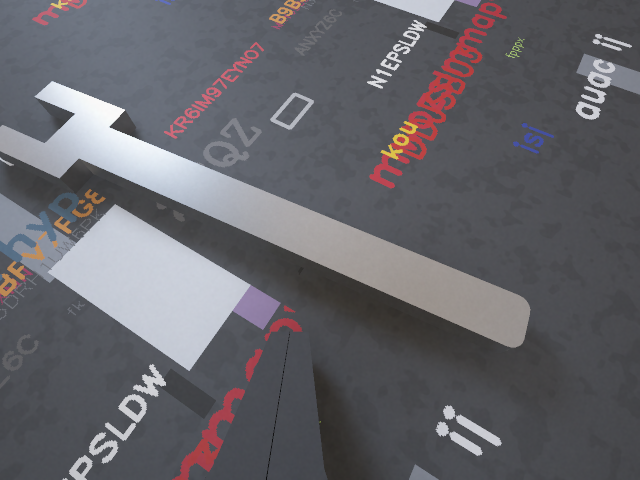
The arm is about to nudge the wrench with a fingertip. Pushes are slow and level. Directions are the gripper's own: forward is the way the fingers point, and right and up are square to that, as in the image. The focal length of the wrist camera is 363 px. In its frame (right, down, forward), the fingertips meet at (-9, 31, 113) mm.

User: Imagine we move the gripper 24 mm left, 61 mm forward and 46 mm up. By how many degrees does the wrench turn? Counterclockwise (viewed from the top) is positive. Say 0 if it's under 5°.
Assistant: 23

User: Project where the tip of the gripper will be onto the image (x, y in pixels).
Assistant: (240, 146)

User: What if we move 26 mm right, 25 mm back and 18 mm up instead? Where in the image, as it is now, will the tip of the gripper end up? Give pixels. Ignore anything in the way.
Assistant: (392, 356)

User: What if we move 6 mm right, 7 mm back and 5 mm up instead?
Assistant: (308, 344)

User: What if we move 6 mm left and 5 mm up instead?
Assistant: (271, 327)
